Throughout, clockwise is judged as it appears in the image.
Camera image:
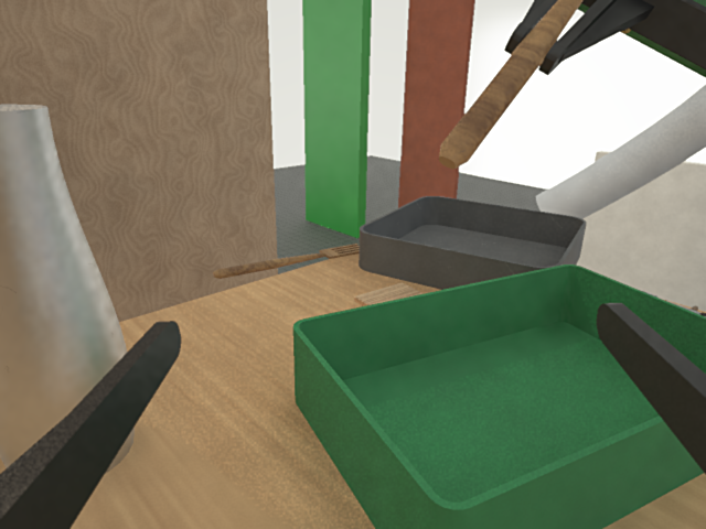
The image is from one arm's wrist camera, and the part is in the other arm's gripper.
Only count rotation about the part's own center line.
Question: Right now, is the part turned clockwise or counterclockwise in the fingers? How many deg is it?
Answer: counterclockwise, 14°
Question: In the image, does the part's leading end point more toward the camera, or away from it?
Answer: toward
